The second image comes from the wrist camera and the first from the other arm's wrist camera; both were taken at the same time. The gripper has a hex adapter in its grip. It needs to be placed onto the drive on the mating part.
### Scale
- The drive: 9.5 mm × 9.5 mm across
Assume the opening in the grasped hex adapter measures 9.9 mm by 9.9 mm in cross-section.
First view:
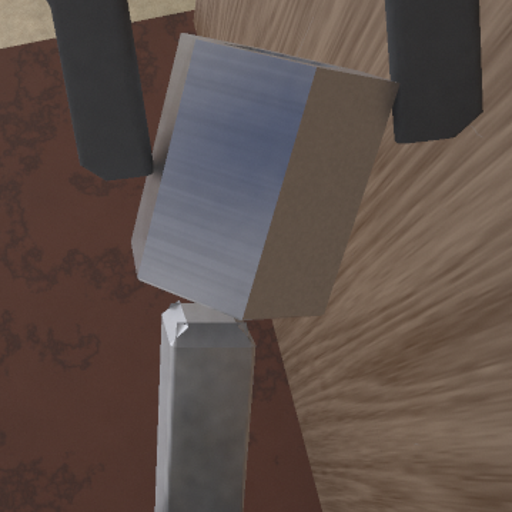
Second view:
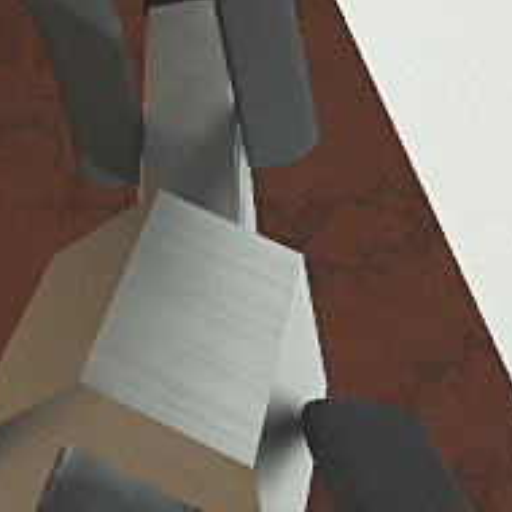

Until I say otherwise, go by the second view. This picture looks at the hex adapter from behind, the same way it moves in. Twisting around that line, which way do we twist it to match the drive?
Counterclockwise.

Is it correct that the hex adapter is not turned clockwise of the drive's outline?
No

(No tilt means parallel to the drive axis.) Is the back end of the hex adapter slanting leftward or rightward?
It slants leftward.

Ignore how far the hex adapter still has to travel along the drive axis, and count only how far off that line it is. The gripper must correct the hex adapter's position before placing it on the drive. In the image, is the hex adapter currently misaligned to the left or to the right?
To the left

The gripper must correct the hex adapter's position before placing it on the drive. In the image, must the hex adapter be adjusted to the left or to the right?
To the right

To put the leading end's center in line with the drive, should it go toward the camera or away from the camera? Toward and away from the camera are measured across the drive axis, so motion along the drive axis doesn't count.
Away

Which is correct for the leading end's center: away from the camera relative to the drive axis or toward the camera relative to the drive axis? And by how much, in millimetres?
Toward, 4.5 mm

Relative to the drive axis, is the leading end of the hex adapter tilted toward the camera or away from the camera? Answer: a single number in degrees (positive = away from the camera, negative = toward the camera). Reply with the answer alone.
-1
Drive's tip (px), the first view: (207, 312)
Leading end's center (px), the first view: (220, 278)
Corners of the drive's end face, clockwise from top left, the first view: (169, 299), (234, 299), (248, 327), (178, 327)
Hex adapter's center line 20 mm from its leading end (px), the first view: (272, 93)
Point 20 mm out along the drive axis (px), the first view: (216, 140)
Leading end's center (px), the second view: (187, 316)
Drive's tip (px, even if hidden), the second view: (202, 324)
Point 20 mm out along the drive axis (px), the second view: (208, 492)
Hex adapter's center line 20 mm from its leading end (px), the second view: (127, 494)
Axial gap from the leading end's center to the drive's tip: 6.0 mm
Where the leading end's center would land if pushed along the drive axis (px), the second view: (187, 274)
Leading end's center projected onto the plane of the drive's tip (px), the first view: (217, 330)
